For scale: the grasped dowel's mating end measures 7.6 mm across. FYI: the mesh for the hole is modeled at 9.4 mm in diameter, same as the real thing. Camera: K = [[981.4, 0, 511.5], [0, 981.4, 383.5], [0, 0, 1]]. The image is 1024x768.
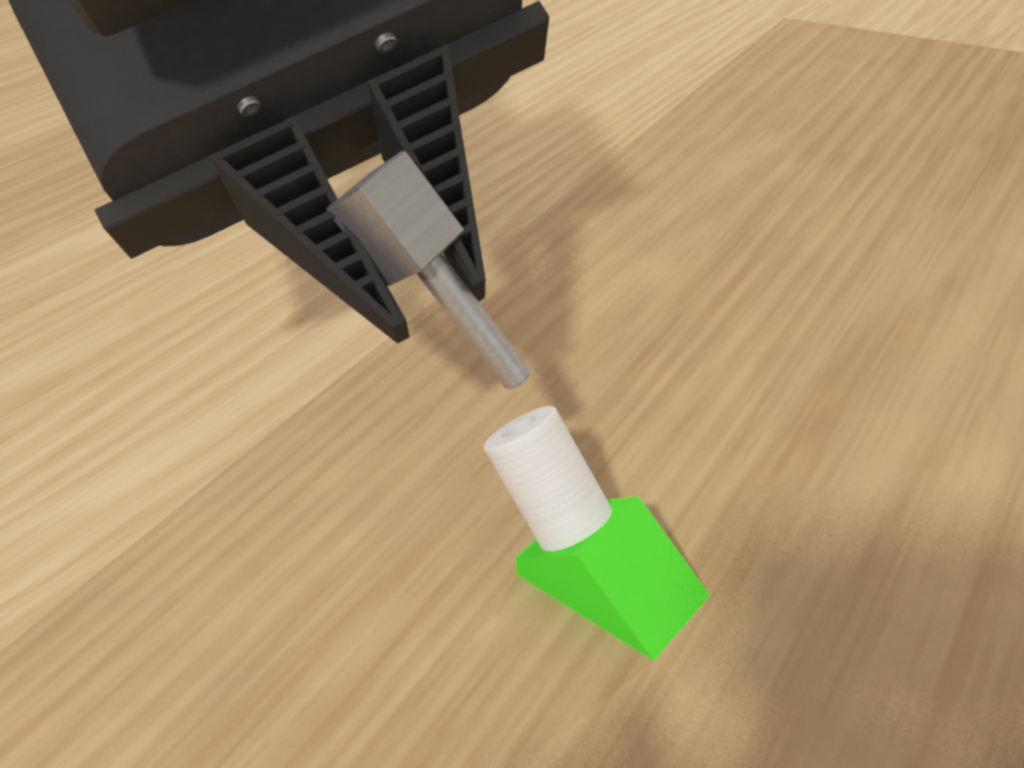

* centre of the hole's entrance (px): (518, 426)
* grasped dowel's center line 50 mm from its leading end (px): (390, 213)
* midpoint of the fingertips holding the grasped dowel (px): (440, 312)
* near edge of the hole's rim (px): (520, 431)
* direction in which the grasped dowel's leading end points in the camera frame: [0.58, 0.76, 0.29]
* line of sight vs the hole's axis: 76.8°
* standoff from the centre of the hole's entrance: 9.6 mm

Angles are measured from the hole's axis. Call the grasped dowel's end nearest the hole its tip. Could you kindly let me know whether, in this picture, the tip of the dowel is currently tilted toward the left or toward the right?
The tip is tilted toward the right.

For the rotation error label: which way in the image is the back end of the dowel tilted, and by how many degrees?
Left, 7.8°

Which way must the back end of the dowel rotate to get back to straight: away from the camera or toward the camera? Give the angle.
Away from the camera, 6.4°

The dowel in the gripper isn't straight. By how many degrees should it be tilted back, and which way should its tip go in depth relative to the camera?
6.4°, tip toward the camera
